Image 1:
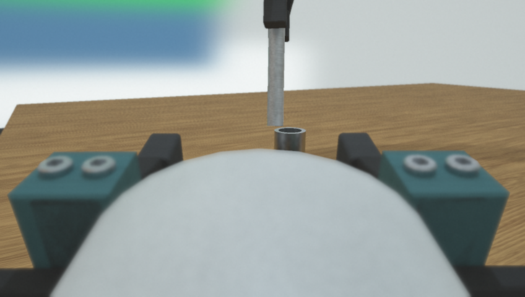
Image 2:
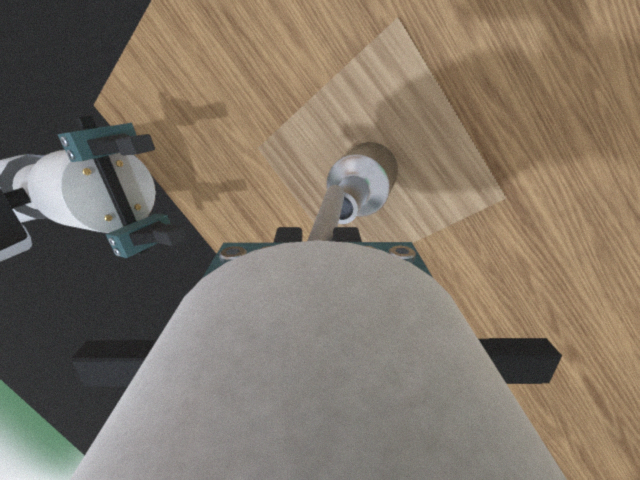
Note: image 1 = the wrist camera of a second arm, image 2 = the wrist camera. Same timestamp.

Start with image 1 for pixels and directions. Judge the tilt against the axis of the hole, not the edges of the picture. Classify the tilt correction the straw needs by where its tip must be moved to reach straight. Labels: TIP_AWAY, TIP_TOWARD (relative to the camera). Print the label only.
TIP_AWAY

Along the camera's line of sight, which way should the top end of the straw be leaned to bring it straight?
Toward the camera

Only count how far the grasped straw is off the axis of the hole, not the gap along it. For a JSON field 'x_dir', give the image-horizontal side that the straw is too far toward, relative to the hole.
left

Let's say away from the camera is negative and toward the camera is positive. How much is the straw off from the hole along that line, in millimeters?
+1.6 mm

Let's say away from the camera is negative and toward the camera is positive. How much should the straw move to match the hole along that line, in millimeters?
-1.6 mm
